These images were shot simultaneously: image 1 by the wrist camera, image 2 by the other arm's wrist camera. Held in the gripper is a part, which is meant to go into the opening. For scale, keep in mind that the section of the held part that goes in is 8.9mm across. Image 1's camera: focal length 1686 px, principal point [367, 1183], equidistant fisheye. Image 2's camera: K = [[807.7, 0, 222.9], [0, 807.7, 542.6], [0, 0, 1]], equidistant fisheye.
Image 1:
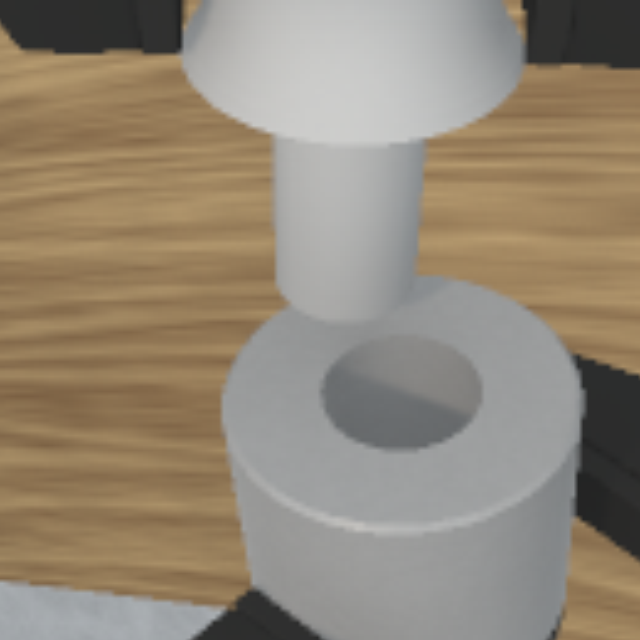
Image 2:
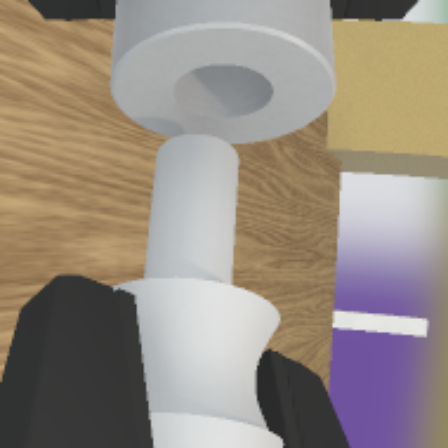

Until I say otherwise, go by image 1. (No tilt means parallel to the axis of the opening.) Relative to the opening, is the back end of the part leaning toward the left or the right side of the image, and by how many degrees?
Toward the right side, 5 degrees

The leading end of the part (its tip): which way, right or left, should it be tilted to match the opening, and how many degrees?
Right, 5°

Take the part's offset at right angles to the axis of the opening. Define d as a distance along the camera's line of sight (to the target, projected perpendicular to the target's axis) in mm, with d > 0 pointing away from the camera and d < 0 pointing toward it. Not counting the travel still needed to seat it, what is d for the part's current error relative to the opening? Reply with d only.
7

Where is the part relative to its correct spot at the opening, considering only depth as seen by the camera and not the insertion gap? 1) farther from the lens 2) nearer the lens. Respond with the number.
1

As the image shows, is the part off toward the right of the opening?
No

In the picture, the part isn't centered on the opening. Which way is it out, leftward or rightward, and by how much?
Leftward, 3 mm

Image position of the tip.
[345, 278]

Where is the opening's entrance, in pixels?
[401, 391]

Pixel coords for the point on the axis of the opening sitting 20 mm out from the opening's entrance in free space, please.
[390, 154]

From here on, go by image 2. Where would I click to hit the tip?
[198, 155]

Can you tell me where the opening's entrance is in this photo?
[223, 92]

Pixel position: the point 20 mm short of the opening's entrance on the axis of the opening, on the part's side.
[222, 268]

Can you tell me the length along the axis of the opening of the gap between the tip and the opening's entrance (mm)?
3 mm

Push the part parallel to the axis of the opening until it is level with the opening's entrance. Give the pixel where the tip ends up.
[198, 129]

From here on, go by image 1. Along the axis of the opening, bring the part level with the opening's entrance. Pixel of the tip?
[348, 314]
